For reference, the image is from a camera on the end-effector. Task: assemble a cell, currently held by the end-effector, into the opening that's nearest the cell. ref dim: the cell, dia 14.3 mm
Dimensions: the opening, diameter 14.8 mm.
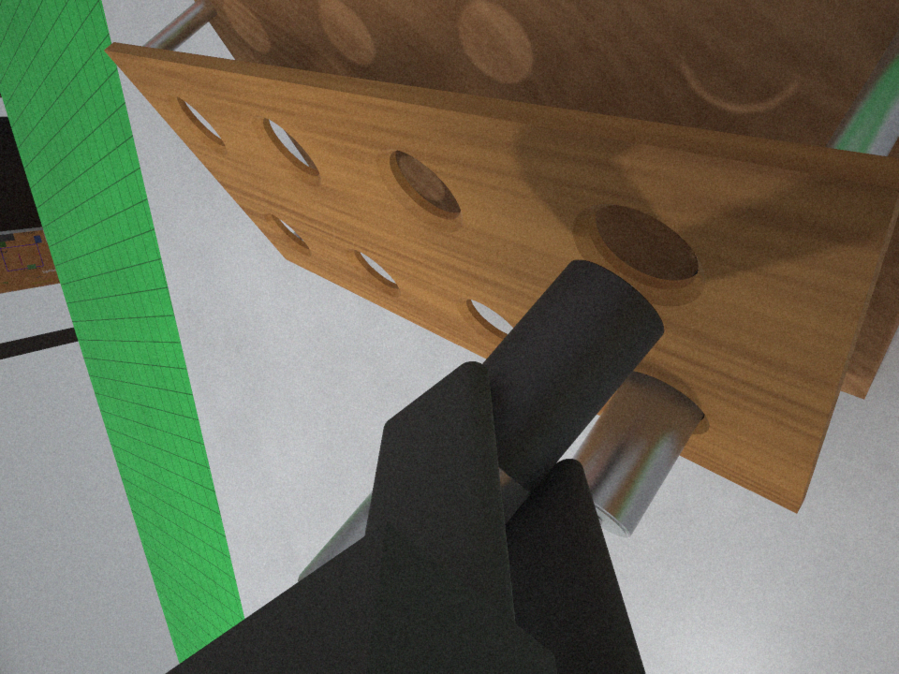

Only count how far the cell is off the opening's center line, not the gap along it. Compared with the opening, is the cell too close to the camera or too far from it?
Too far
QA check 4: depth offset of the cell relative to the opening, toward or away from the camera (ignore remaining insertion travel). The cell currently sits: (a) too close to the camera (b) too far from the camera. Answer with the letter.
b
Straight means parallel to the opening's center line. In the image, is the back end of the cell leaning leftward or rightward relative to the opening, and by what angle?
Leftward, 5°
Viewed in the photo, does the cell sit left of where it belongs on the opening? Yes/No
No
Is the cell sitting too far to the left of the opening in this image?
No
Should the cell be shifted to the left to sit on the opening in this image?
Yes
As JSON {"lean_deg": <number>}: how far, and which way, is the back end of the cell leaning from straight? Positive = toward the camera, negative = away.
{"lean_deg": -10}
